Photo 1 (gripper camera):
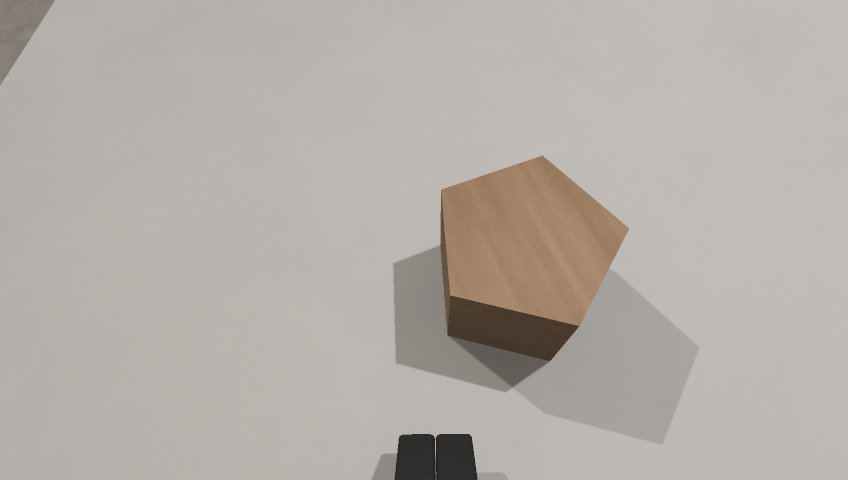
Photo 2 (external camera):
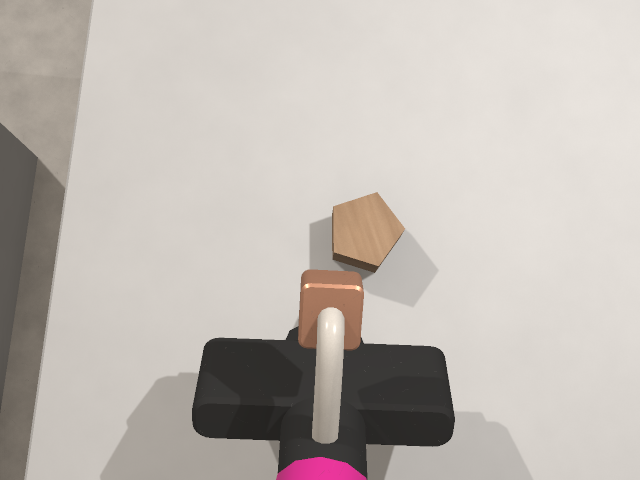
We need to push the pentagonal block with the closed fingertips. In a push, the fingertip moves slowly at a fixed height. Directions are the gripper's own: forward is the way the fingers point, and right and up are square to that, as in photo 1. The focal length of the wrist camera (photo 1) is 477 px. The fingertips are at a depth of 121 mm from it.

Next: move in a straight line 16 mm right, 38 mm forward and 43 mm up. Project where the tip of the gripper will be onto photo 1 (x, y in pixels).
[484, 251]

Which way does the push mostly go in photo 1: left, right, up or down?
up

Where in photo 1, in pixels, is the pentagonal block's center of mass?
[518, 261]

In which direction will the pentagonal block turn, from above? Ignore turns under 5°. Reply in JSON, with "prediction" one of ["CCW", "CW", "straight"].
{"prediction": "CW"}
